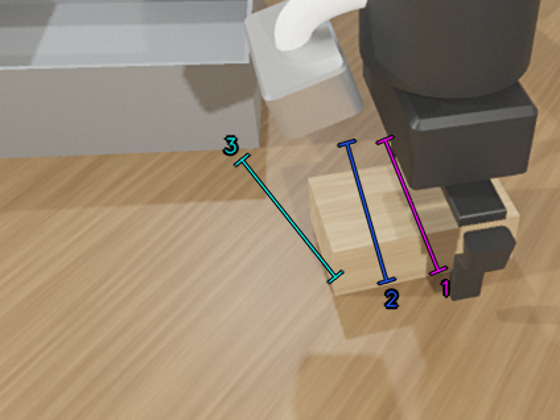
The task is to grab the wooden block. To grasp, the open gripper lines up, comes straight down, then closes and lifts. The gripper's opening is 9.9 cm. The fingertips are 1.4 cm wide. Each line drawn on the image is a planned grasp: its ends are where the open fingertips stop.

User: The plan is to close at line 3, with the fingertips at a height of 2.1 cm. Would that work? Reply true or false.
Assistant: false
